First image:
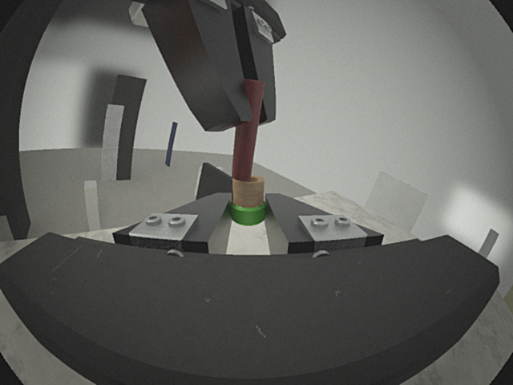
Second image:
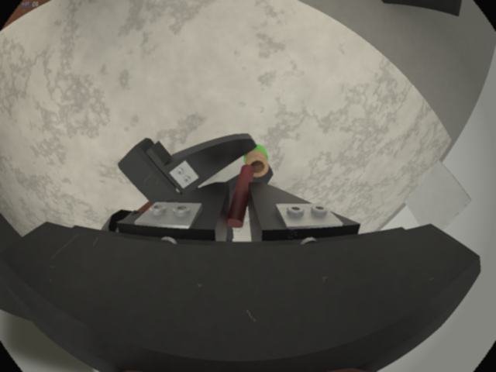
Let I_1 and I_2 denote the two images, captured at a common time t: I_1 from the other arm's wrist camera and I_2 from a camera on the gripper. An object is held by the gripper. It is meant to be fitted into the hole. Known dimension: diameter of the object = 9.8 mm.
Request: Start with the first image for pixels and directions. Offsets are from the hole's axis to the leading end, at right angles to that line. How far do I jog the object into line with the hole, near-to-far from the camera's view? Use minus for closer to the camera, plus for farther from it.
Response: +6 mm
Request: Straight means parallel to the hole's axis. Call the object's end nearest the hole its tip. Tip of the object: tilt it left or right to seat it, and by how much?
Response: Right by 5.2°
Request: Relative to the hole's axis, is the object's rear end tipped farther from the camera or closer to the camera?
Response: closer
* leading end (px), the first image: (241, 175)
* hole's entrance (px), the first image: (248, 178)
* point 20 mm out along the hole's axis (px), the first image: (249, 141)
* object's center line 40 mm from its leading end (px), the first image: (251, 93)
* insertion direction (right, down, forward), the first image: [-0.03, 0.94, 0.35]
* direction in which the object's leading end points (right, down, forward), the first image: [-0.13, 0.79, 0.60]
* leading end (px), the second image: (247, 169)
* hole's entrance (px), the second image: (257, 167)
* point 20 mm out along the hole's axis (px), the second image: (259, 181)
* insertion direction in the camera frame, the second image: [-0.04, -0.55, 0.84]
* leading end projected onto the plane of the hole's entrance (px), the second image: (247, 167)
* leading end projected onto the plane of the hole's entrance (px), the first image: (241, 182)
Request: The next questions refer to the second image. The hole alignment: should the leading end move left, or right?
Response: right
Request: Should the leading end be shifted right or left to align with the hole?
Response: right
